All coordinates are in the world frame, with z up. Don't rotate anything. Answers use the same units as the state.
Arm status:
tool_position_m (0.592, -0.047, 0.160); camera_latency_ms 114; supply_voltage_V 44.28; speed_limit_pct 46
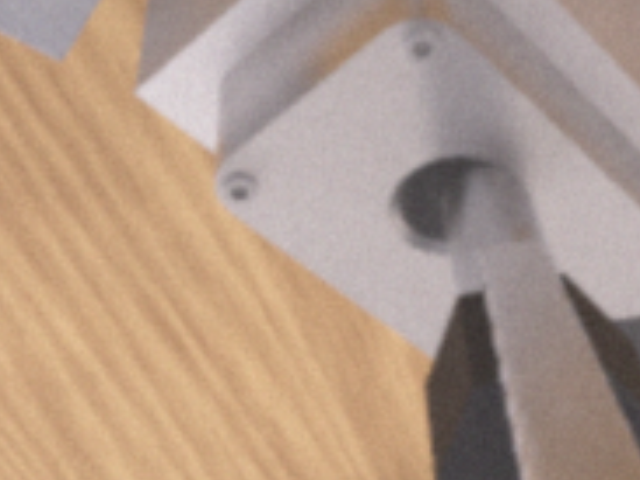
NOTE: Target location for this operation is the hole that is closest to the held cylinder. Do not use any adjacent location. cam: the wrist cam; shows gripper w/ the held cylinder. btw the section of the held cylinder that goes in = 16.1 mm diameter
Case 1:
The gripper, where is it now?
(0.592, -0.047, 0.160)
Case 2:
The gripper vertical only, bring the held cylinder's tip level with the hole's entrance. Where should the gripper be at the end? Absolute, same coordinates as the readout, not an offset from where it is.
(0.592, -0.047, 0.157)
